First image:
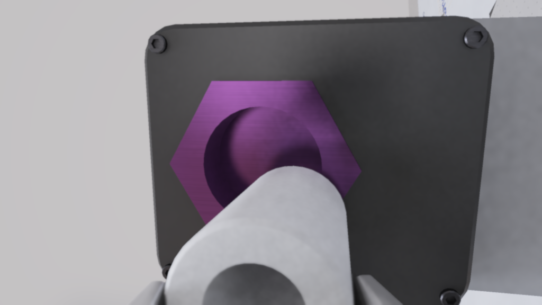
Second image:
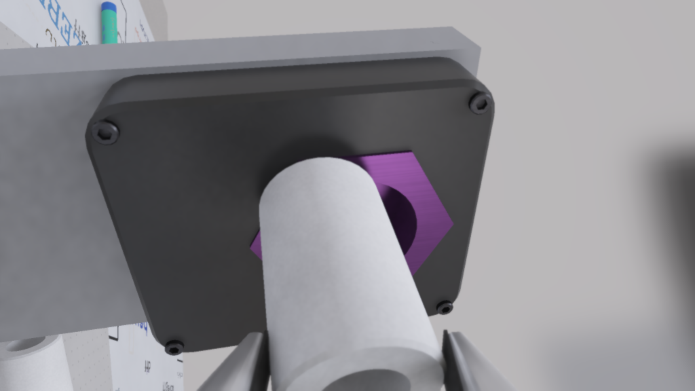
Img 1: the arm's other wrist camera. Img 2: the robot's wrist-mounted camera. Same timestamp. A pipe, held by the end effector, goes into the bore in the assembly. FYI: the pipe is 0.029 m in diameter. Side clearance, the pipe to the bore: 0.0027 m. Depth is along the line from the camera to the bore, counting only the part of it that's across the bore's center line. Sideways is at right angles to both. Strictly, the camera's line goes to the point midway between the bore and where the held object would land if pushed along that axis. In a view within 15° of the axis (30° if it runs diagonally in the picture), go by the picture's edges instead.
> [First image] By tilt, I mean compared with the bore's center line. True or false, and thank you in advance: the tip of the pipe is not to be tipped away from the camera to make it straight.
True

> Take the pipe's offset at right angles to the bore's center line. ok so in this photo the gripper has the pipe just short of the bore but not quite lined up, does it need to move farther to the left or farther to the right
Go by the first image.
farther to the left

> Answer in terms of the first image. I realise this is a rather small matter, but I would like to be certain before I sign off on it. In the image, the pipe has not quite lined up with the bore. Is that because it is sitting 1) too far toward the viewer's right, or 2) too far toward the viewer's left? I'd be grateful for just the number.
1

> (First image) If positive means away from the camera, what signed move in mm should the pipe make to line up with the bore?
-7.1 mm

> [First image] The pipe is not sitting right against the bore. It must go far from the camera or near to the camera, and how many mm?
Near to the camera, by 7.1 mm.

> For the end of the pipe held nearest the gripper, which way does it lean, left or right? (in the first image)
left

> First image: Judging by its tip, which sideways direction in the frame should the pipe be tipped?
Left

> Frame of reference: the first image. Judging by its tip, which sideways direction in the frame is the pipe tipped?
Right
